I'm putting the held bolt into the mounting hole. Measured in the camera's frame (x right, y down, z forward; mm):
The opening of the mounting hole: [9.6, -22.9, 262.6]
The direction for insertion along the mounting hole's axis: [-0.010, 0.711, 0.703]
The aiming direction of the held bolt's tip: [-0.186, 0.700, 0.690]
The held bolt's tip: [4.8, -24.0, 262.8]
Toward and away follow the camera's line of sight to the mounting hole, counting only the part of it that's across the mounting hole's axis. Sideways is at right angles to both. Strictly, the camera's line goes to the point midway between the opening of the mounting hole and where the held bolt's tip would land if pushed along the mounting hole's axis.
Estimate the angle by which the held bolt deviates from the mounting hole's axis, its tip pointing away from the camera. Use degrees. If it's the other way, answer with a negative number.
-1
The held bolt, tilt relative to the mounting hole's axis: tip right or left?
Left
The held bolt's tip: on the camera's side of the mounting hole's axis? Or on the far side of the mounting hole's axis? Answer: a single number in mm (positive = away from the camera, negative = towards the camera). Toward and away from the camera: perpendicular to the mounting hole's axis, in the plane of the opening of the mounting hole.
0.7
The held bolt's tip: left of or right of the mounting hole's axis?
Left
